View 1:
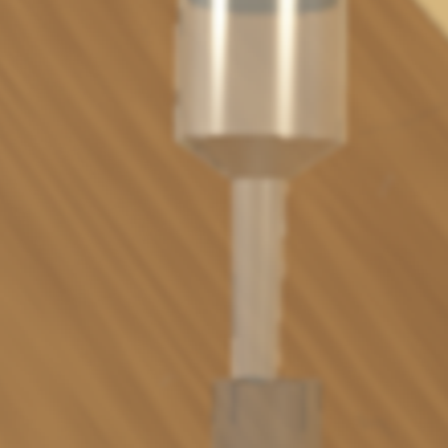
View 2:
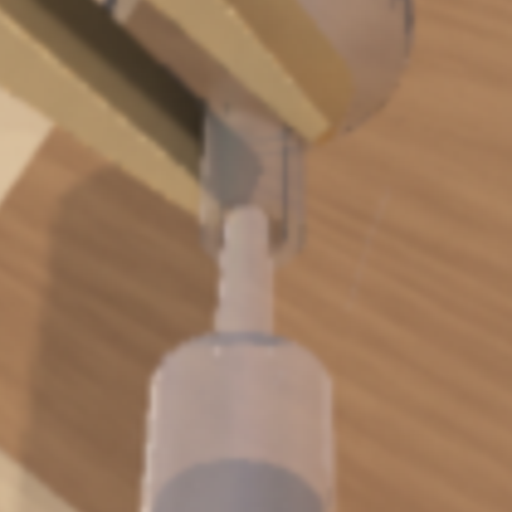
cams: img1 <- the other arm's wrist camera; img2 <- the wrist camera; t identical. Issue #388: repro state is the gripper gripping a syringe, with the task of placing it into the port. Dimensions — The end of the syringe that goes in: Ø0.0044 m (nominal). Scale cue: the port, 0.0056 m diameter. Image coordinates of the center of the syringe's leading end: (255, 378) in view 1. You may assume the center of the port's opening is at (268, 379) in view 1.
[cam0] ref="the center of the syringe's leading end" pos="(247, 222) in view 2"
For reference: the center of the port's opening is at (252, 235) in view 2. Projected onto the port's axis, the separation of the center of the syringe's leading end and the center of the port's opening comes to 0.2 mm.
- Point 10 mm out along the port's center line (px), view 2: (250, 323)
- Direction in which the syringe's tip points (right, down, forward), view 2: [0.01, -0.68, 0.74]
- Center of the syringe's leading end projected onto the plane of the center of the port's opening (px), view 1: (255, 380)
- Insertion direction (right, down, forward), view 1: [-0.02, 1.00, -0.08]
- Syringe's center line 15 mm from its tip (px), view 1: (259, 188)
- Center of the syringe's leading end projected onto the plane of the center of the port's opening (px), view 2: (247, 220)
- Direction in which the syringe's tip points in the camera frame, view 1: [-0.02, 1.00, -0.08]
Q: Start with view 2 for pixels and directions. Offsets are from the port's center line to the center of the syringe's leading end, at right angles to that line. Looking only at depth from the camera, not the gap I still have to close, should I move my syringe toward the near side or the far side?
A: Toward the far side.
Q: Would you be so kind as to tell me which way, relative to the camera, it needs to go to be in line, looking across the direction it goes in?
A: Away from the camera
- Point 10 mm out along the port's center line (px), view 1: (270, 254)
